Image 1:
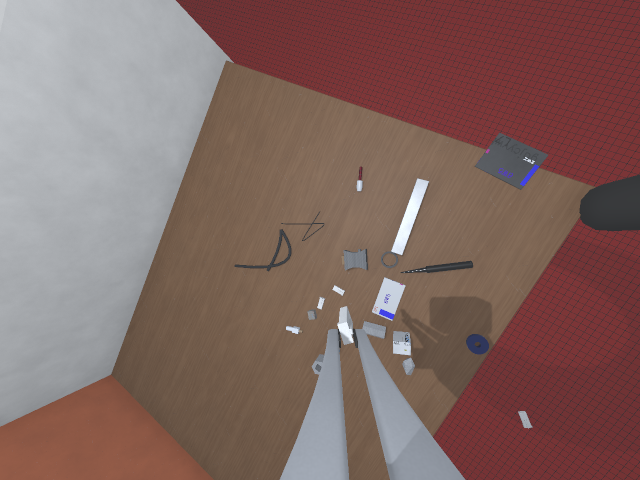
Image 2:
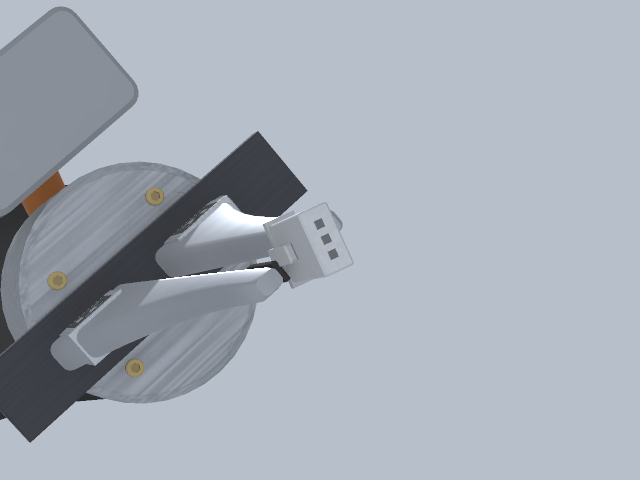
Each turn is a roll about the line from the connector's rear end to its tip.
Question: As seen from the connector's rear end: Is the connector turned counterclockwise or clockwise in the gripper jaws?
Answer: Counterclockwise

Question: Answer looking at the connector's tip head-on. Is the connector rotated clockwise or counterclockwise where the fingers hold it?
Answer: Clockwise
